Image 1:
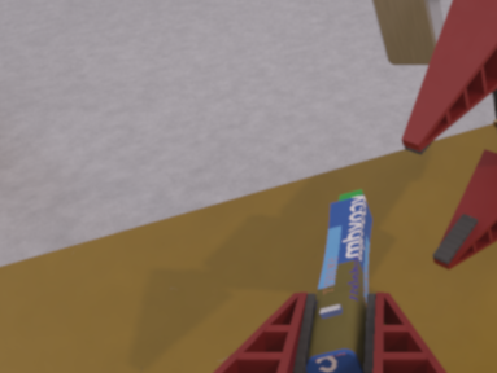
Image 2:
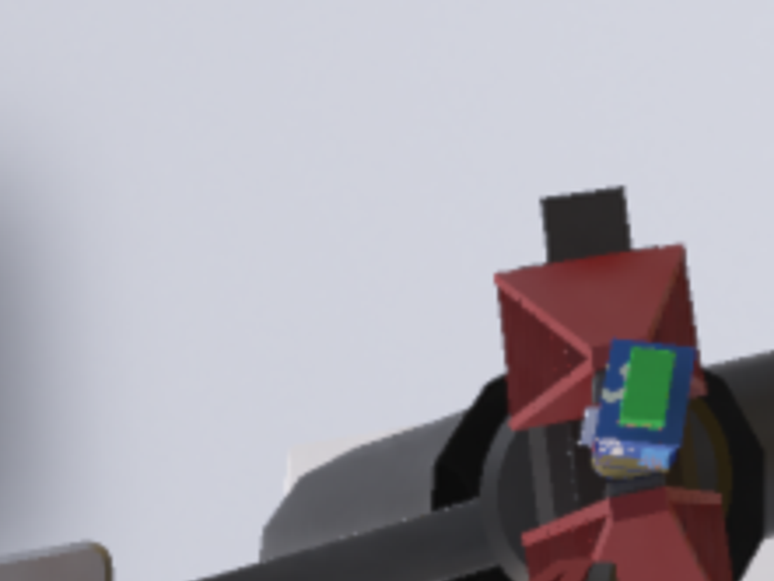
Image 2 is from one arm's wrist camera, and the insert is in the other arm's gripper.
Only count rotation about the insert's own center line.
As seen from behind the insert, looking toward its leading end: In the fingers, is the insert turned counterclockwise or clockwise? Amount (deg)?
17.2° counterclockwise
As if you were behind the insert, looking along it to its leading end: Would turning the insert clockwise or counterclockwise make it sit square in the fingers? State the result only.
clockwise
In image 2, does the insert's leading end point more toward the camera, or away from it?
toward
